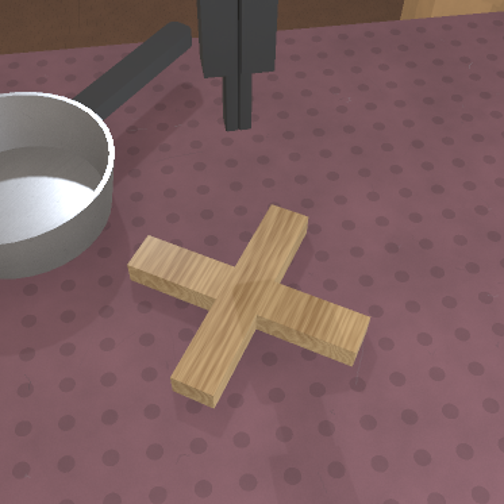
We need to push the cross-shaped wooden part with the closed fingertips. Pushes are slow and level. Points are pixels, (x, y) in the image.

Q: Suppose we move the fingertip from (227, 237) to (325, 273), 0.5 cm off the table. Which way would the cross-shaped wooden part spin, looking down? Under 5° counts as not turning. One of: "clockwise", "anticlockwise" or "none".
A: clockwise

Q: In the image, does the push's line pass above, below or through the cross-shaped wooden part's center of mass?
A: Above it

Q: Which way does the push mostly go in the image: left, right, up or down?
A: right
